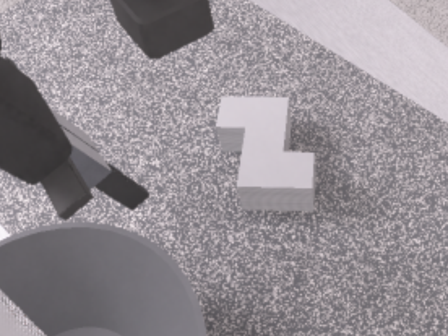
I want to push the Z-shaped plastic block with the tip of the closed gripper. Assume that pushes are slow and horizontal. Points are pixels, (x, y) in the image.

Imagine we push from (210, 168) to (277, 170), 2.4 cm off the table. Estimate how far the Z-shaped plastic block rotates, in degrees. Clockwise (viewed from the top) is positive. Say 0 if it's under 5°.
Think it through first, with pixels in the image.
In the image, it goes mostly right.
The center of mass is at (266, 151). Projected to the push's height, it's at (264, 143).
The push's line passes below the center of mass.
Pushing right, below the center of mass, turns it counterclockwise.
Answer: -34
